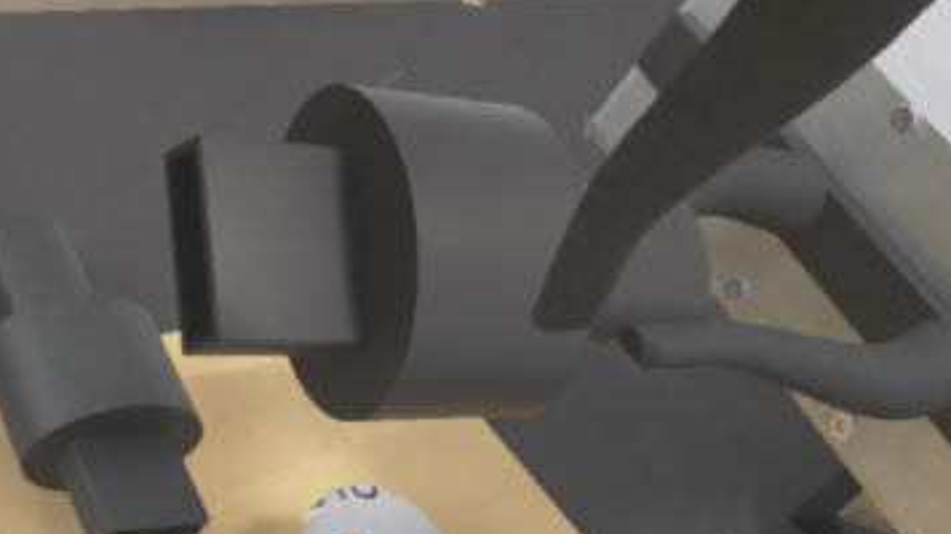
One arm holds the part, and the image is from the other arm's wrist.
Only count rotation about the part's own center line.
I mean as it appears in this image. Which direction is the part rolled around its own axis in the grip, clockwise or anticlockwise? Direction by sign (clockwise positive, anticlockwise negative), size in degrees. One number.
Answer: 30.4

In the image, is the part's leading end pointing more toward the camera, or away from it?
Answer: toward
